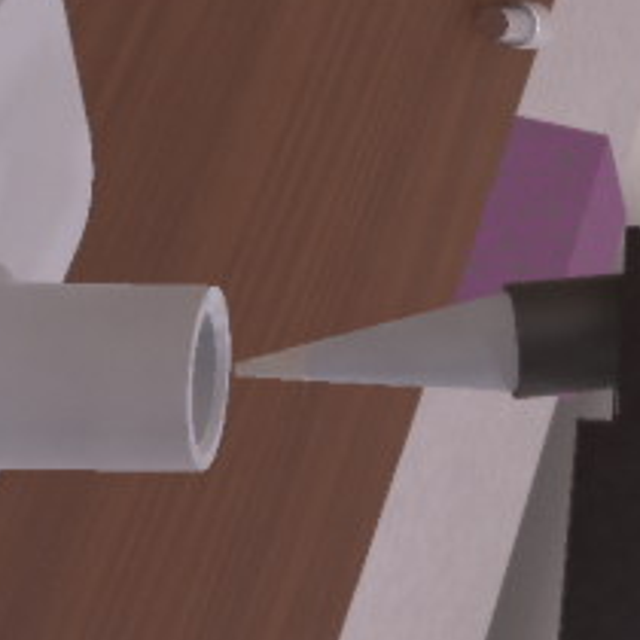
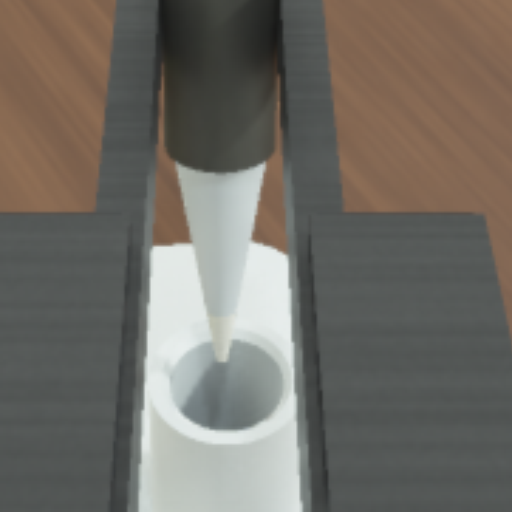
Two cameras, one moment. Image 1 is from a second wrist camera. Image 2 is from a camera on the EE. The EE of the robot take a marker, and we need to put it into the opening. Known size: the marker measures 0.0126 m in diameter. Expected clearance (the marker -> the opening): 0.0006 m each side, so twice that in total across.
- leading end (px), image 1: (235, 369)
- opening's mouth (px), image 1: (210, 377)
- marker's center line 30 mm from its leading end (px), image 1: (523, 339)
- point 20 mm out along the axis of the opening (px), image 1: (407, 379)
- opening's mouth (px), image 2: (226, 377)
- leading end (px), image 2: (221, 359)
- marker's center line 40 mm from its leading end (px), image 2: (219, 51)
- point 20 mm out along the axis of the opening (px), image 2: (226, 251)
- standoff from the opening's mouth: 2 mm
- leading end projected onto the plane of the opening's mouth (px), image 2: (221, 374)
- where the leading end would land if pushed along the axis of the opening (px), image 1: (210, 369)
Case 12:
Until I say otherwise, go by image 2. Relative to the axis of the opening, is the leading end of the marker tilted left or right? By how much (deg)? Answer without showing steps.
0°
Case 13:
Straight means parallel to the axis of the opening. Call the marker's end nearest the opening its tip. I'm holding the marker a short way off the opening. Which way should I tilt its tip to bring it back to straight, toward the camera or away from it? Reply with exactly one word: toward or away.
away
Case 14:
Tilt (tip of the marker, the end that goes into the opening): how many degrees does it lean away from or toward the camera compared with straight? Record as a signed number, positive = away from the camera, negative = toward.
-10°
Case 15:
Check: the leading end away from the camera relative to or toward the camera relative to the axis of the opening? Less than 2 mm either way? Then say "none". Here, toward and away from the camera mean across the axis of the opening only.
none
